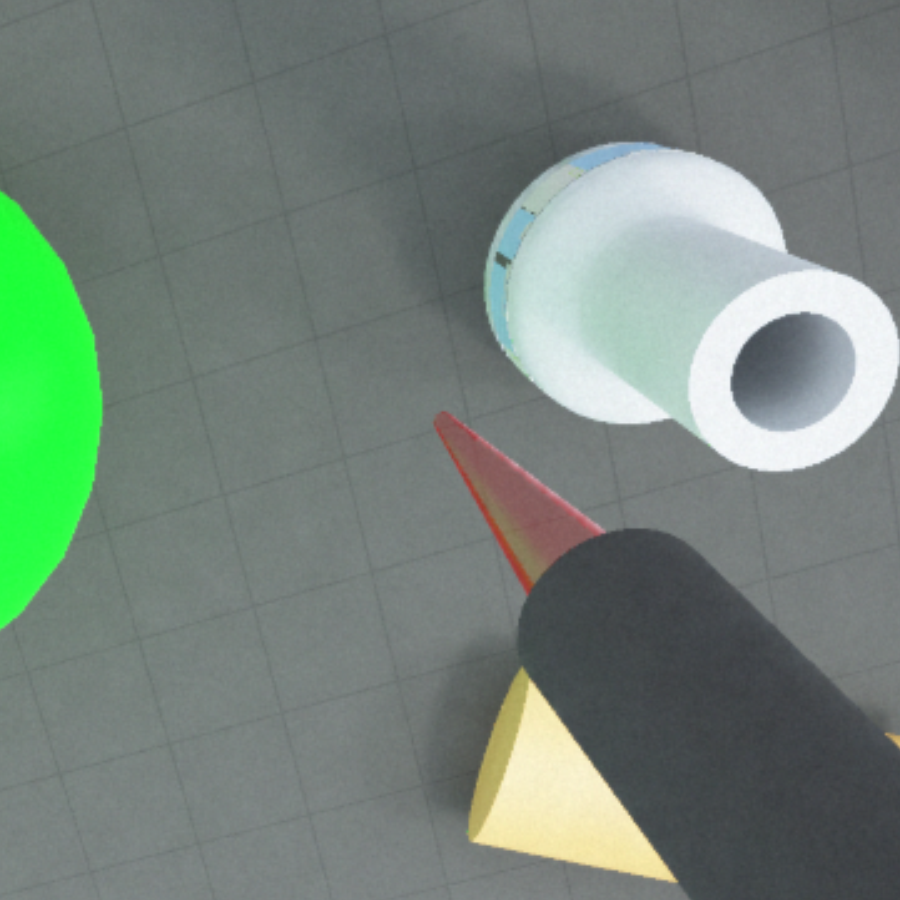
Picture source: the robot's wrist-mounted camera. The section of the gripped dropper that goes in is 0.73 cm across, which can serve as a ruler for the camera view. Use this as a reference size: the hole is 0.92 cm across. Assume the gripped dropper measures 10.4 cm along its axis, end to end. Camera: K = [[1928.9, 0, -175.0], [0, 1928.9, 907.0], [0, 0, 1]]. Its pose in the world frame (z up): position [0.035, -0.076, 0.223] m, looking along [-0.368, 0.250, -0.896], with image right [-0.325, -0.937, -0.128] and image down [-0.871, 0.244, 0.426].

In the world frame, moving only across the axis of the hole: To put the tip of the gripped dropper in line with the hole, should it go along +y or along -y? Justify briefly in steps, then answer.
Move right ≈ 26.7 mm, along [-0.33, -0.94, 0.00]
Move toward the bottom of the picture ≈ -3.6 mm, along [-0.94, 0.33, 0.00]
y: 26.7 × -0.94 + -3.6 × 0.33 = -26.3 mm
So: -y
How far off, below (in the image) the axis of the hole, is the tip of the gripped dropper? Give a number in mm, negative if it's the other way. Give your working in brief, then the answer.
Tip at [442, 420], hole at [793, 372]
Gap along the axis ≈ 3.8 mm
Pushed straight in, it lands at [435, 411]
Its miss has a component of 47.2 px toward the bottom of the picture
Scale that way ≈ 13.02 px/mm
Offset = 47.2 / 13.02 = 3.6 mm
So: 3.6
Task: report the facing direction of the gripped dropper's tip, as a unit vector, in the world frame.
[0.15, 0.08, -0.99]
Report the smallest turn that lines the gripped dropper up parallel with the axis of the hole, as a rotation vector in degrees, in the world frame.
[-5, 9, 0]
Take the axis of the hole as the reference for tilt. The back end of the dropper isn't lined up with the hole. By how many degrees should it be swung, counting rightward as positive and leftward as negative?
-7°
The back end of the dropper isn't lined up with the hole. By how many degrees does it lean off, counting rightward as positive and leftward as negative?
+7°
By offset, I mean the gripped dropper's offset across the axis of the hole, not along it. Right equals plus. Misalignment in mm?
-26.7 mm
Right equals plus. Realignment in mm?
26.7 mm
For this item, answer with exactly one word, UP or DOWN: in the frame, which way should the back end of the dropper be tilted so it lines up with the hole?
UP
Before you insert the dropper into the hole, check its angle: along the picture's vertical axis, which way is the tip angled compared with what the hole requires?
Up
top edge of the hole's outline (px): [805, 312]
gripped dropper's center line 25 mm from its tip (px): [543, 537]
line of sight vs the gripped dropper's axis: 25°
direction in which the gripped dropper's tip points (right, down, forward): [0.00, -0.53, 0.85]
